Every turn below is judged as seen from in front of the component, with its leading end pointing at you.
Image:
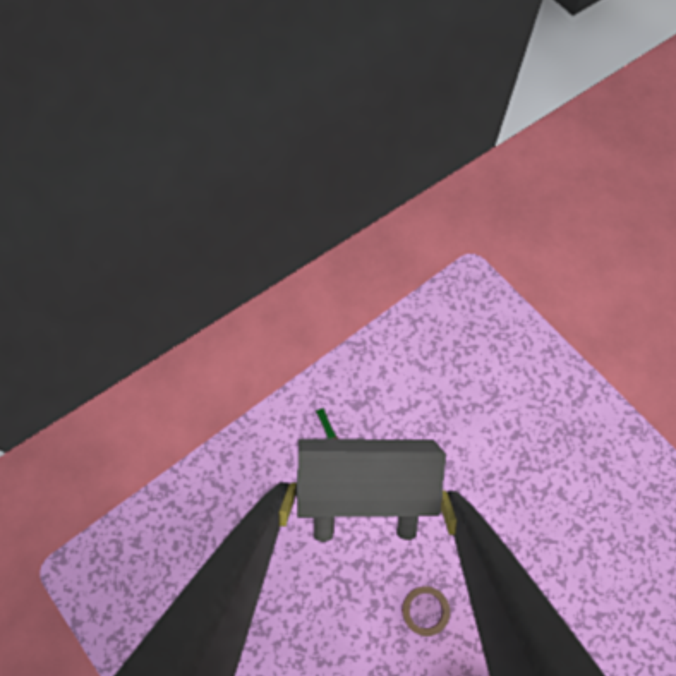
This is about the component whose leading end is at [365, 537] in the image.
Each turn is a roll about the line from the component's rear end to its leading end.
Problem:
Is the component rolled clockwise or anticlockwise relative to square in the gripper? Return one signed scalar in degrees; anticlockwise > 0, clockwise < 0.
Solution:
-8.2
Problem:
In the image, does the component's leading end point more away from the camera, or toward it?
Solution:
away
